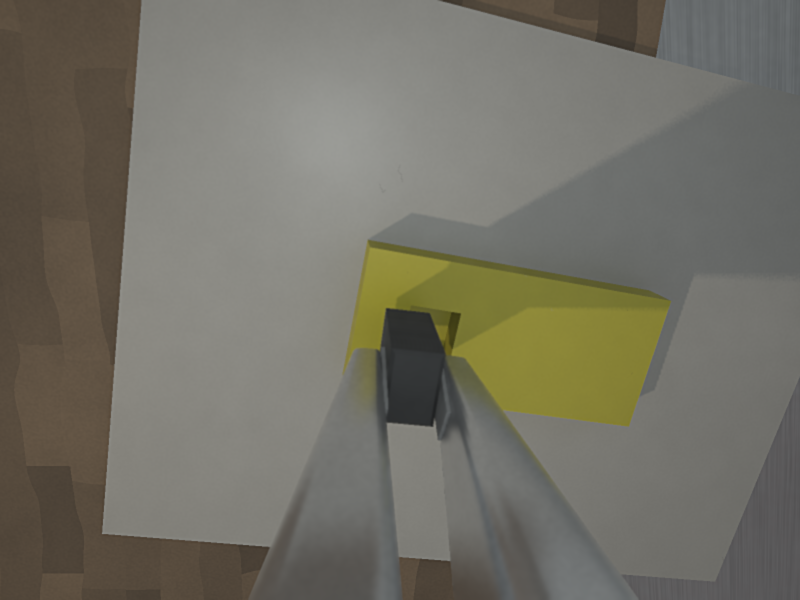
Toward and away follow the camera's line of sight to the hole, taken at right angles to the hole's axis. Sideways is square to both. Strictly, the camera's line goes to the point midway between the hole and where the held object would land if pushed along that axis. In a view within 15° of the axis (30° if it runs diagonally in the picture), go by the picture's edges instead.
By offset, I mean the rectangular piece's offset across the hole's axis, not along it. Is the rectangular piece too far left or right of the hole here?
left
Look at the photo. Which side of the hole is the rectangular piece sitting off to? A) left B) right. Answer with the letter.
A
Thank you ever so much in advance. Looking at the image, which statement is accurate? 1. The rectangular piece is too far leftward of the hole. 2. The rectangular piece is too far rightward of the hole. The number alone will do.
1
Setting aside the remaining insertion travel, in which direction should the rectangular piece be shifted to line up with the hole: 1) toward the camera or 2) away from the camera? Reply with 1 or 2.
2
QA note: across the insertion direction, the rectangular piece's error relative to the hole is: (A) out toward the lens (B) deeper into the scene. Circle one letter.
A
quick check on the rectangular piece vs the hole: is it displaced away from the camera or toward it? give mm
toward the camera, 4 mm
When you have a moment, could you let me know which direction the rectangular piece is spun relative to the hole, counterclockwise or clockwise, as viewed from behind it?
Counterclockwise
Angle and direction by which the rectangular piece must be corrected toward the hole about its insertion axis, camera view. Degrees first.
3.3° clockwise
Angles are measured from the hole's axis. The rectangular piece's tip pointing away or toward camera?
away
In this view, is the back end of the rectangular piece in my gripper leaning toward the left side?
Yes
